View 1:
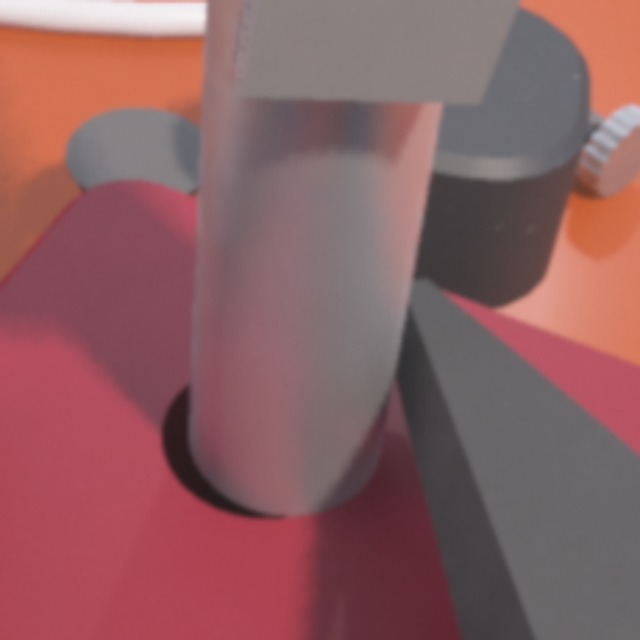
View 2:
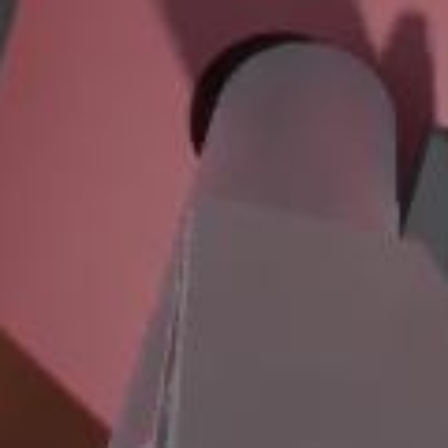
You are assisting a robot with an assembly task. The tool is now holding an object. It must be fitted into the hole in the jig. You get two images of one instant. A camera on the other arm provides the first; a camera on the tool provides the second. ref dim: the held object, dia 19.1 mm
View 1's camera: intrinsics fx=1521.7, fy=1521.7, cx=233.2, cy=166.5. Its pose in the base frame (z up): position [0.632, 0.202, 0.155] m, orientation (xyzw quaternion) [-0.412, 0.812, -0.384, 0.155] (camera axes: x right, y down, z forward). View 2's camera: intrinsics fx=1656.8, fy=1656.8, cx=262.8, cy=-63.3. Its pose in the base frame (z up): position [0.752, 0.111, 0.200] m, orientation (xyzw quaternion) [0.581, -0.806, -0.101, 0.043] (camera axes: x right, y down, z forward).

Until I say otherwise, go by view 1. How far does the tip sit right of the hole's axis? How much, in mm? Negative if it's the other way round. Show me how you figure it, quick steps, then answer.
Tip at x=285, y=434, hole at x=259, y=437
Gap along the axis ≈ 0.5 mm
Pushed straight in, it lands at x=284, y=437
Its miss has a component of 25.7 px right
Scale that way ≈ 10.08 px/mm
Offset = 25.7 / 10.08 = 2.5 mm
=> +2.5

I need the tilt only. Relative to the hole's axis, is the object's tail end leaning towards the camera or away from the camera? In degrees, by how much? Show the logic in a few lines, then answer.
If it were straight, the object would be seen about 39° from end-on
It's seen about 38° from end-on
Its tail end leans 39 - 38 = 1° towards the camera, so its tip points away from the camera
=> towards, 1°
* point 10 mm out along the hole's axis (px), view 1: x=267, y=370
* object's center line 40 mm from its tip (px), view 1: x=317, y=131
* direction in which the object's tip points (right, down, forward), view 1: [-0.04, 0.74, 0.68]
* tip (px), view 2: x=304, y=129
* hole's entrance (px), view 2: x=281, y=121
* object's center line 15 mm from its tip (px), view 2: x=296, y=183
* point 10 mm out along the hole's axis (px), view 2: x=277, y=154
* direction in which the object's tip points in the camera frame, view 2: [0.08, -0.23, 0.97]
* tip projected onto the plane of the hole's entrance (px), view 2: x=304, y=128

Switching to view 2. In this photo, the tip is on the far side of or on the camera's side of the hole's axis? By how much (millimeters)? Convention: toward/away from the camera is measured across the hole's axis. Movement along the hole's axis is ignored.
far side, 0.5 mm
